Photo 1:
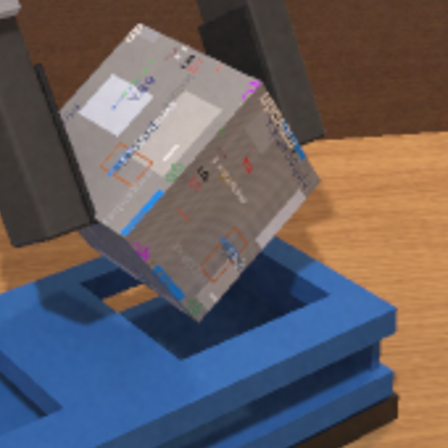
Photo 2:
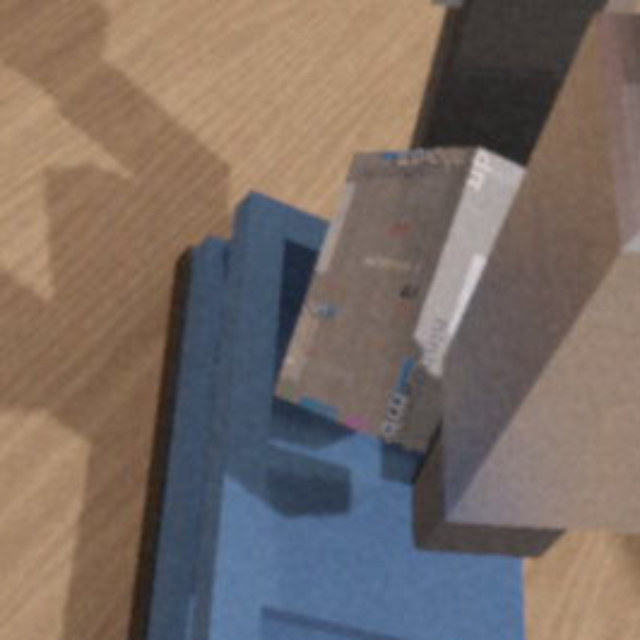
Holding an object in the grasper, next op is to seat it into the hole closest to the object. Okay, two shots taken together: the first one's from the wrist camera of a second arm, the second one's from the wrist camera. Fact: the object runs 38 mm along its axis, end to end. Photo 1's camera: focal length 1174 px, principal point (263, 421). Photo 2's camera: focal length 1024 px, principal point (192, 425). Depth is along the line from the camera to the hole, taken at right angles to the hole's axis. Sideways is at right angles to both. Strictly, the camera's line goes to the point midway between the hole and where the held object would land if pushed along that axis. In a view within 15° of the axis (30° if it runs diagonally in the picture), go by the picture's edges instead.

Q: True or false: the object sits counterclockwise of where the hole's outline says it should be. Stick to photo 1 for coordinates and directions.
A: True.

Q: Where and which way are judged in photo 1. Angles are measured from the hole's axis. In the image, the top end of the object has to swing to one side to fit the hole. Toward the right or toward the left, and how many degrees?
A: Toward the right, 24°

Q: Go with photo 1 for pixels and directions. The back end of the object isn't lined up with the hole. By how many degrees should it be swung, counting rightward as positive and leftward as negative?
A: +24°

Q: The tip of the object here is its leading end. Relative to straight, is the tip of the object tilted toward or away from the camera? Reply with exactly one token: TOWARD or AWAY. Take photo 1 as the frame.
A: AWAY

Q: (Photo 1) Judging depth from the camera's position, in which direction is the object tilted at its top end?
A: Toward the camera's position

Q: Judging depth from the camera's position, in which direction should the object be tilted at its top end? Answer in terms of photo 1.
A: Away from the camera's position

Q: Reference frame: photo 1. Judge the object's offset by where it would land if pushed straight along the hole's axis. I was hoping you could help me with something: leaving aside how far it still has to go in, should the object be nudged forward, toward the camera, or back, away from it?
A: forward

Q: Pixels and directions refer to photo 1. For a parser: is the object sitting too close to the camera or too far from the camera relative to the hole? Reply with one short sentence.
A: It is too far from the camera.

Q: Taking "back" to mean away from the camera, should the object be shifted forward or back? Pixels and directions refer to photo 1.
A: forward
